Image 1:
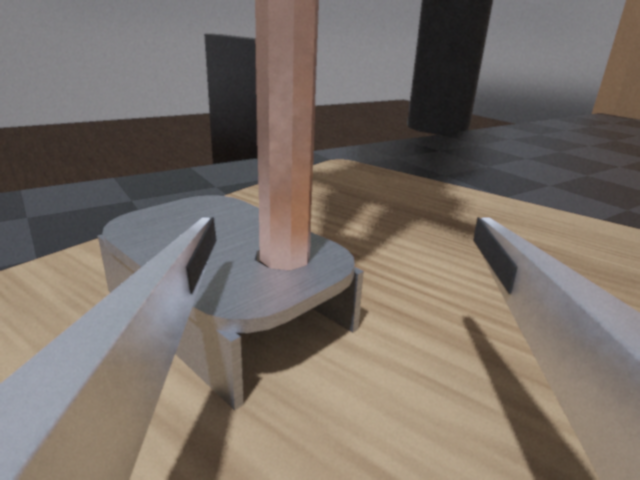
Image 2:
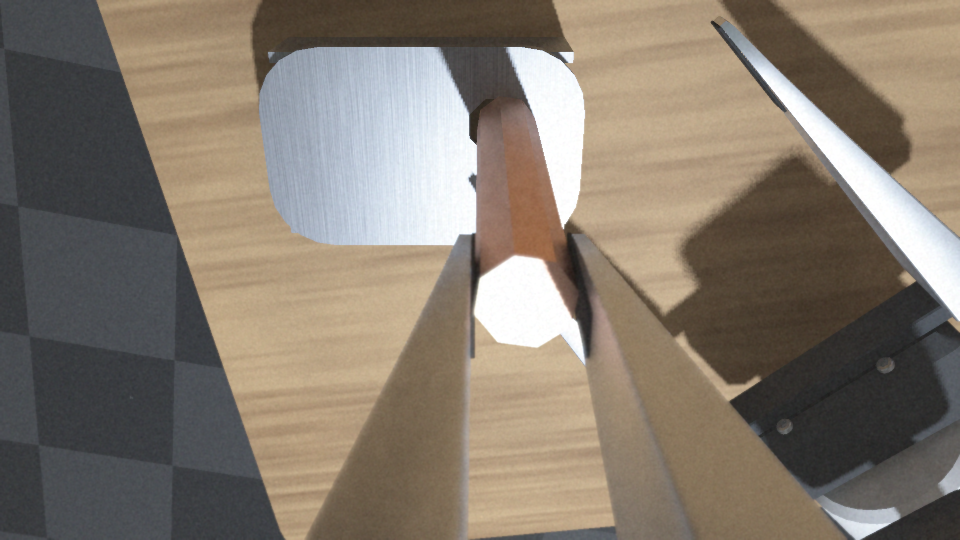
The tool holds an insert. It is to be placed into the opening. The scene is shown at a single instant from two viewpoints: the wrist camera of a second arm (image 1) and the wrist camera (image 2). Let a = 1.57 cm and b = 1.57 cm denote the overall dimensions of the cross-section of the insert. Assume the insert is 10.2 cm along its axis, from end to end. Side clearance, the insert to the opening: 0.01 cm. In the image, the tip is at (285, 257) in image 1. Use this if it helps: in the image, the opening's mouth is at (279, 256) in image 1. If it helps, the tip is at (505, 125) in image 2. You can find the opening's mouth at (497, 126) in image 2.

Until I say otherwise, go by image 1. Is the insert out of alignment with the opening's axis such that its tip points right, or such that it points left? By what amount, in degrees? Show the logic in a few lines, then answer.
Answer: Tip at (285, 257)
50 mm back along its center line: (286, 103)
If it were straight, that would be at (286, 103)
The difference has a component of 0.0 px left
At about 3.51 px/mm, that's 0.0 / 3.51 = 0.0 mm
Its back end leans asin(0.0 / 50) = 0° that way
So: 0 degrees
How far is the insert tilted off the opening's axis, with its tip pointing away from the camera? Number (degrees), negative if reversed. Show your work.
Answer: Tip at (285, 257)
50 mm back along its center line: (286, 103)
If it were straight, that would be at (286, 103)
The difference has a component of 0.0 px farther from the camera
At about 0.58 px/mm, that's 0.0 / 0.58 = 0.0 mm
Its back end leans asin(0.0 / 50) = 0° that way
So: 0
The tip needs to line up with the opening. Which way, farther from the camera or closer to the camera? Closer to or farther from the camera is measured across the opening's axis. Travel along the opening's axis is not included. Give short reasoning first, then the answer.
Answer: Image 1: tip at (285, 257), opening at (279, 256)
Image 2: tip at (505, 125), opening at (497, 126)
Let g be the gap along the axis, d the offset away from image 1's camera, and s the offset to the right in image 1
s ≈ 2.0 mm
In image 1 it looks -0.6 mm out along the axis: 0.88 g + 0.47 d = -0.6
In image 2 it looks -0.3 mm out along the axis: 0.27 g - 0.7 d - 0.66 s = -0.3
Solving: g = 0.1 mm, d = -1.4 mm
So: Farther
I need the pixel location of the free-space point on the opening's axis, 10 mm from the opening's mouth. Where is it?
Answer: (279, 229)
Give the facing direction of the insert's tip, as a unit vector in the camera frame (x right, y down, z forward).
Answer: [-0.04, 0.90, 0.44]
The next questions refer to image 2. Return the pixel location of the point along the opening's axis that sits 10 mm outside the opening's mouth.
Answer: (498, 137)
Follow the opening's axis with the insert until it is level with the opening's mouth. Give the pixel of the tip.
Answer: (505, 124)
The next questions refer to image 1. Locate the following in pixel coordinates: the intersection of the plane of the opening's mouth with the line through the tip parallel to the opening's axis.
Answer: (285, 258)
